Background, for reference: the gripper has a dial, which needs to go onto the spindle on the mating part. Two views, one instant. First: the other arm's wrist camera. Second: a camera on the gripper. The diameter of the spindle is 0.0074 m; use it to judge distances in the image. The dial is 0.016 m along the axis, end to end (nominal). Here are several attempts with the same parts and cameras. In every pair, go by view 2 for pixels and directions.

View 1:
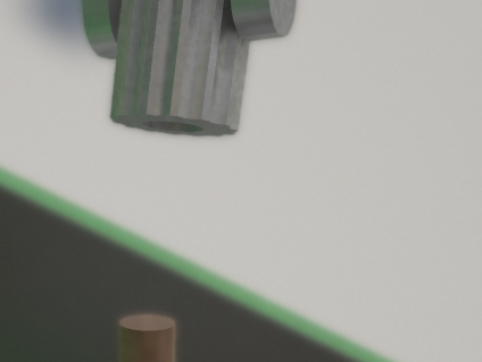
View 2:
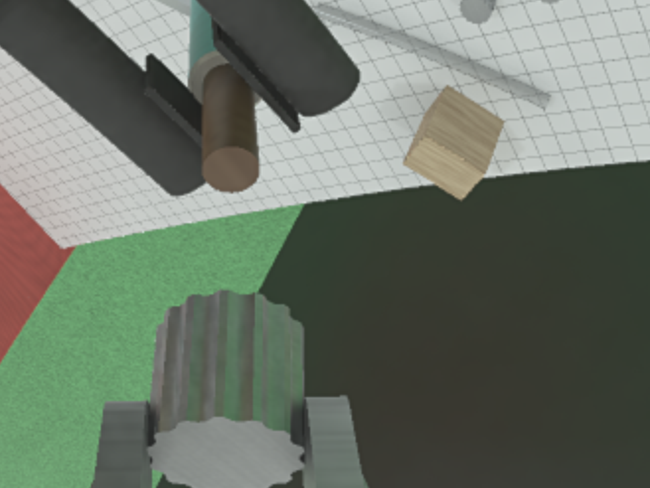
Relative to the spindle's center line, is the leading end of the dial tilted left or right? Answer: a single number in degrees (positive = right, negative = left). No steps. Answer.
+3
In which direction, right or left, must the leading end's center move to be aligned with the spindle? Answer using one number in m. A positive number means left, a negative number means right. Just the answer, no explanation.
-0.0007
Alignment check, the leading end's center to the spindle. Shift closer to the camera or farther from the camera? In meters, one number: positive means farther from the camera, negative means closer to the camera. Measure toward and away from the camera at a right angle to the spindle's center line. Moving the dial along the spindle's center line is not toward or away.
-0.0048
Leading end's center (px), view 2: (230, 336)
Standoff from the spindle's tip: 0.0249 m

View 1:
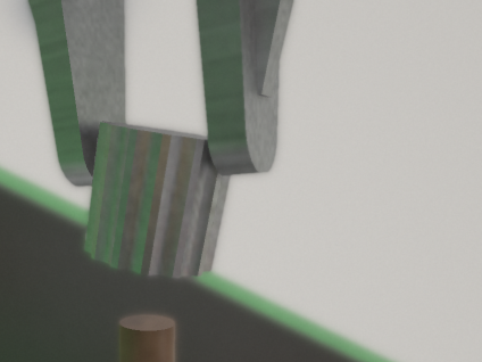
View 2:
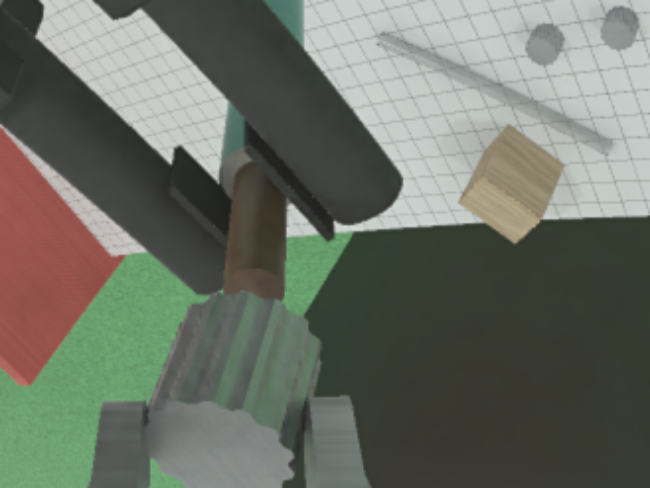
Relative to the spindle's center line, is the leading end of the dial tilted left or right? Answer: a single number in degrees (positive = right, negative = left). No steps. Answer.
+10
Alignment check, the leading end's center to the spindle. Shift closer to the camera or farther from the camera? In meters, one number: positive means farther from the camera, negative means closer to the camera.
-0.0001
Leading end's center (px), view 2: (250, 344)
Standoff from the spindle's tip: 0.0087 m

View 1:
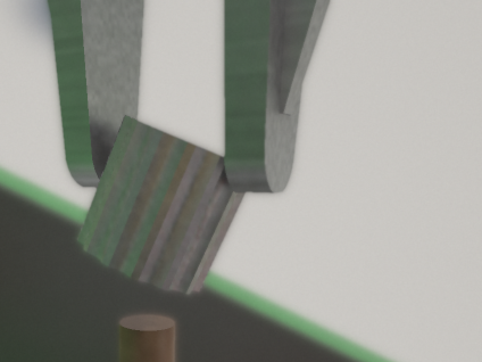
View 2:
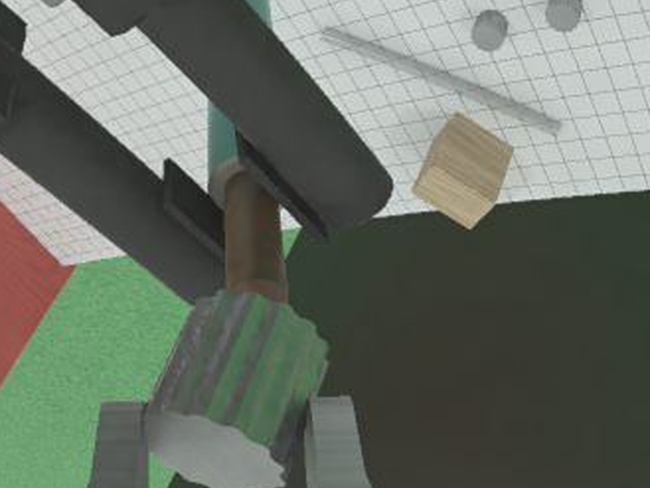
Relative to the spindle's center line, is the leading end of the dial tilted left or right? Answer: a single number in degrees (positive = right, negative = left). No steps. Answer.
+21
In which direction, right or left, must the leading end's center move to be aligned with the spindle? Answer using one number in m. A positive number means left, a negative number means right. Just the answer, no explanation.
-0.0001
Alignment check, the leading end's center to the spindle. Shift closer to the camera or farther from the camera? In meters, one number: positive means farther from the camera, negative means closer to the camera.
+0.0024
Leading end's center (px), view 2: (258, 338)
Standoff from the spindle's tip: 0.0083 m

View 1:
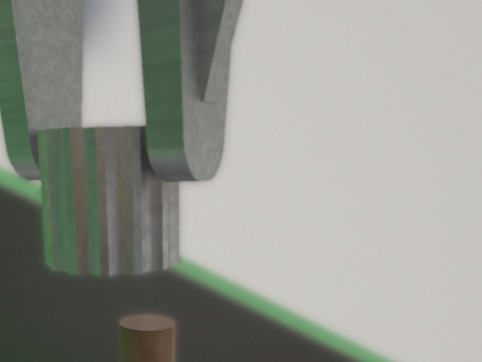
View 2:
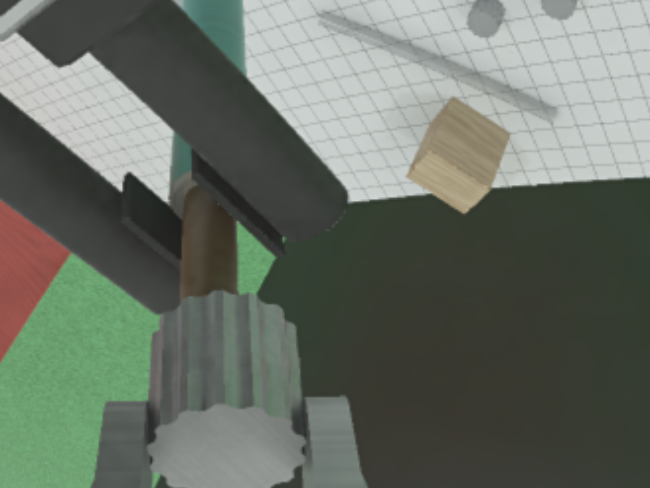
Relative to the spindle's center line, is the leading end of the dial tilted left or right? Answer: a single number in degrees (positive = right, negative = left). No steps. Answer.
-1
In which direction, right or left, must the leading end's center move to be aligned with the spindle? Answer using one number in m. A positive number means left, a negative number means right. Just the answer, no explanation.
+0.0018
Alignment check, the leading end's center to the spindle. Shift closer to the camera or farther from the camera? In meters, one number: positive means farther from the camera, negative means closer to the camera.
+0.0049
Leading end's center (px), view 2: (224, 342)
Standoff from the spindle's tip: 0.0086 m

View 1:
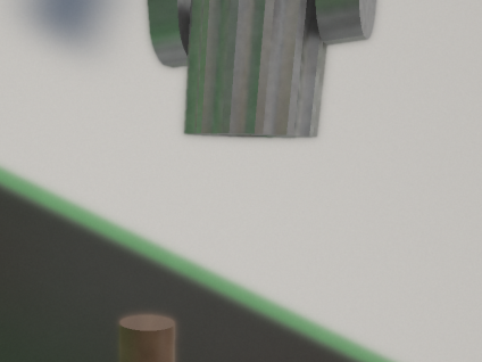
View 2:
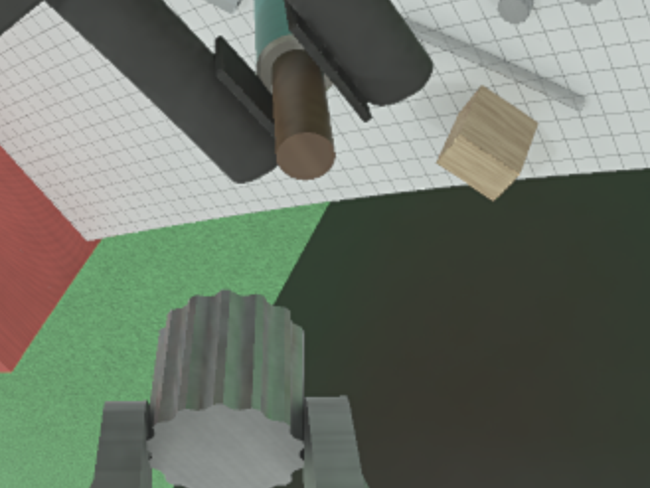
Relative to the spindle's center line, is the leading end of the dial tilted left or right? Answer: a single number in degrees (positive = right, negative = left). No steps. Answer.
+2
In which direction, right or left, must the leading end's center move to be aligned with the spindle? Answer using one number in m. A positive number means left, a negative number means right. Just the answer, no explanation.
-0.0096
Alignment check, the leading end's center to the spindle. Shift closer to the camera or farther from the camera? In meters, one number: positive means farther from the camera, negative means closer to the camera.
-0.0084
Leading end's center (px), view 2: (231, 342)
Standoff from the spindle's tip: 0.0236 m

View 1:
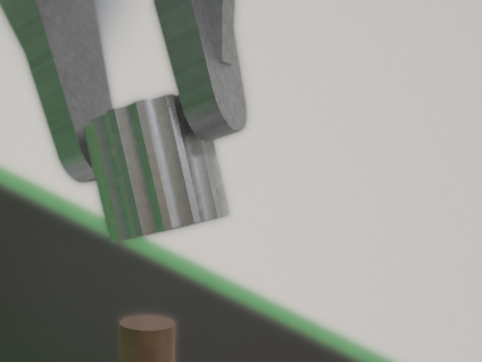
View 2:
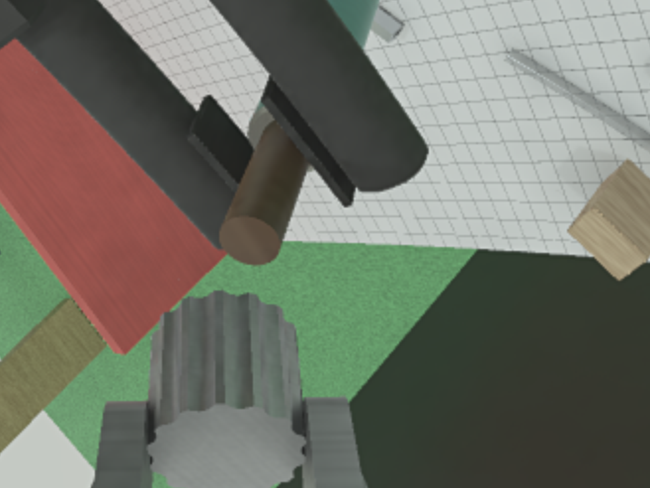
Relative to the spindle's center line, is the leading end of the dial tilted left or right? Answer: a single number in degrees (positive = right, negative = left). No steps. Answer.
-15
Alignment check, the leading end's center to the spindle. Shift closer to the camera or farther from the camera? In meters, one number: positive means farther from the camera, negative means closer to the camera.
-0.0053
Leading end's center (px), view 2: (224, 342)
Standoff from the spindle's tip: 0.0115 m
